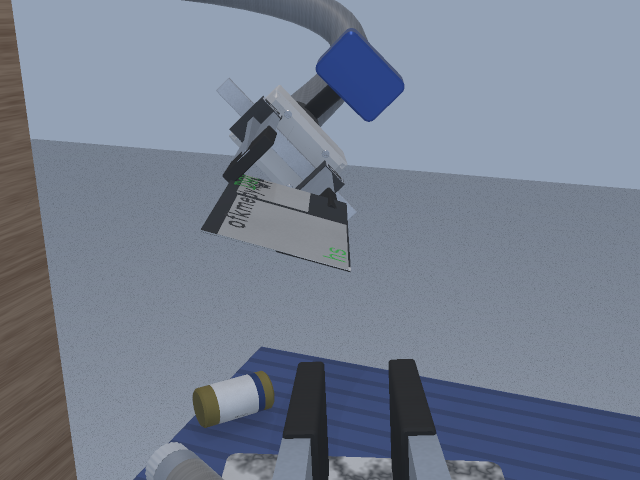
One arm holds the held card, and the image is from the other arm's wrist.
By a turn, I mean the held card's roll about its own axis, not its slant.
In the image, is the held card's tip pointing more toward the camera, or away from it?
toward
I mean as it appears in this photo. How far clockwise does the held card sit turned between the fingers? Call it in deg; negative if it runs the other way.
-31
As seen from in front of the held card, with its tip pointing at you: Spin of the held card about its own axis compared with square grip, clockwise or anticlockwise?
anticlockwise
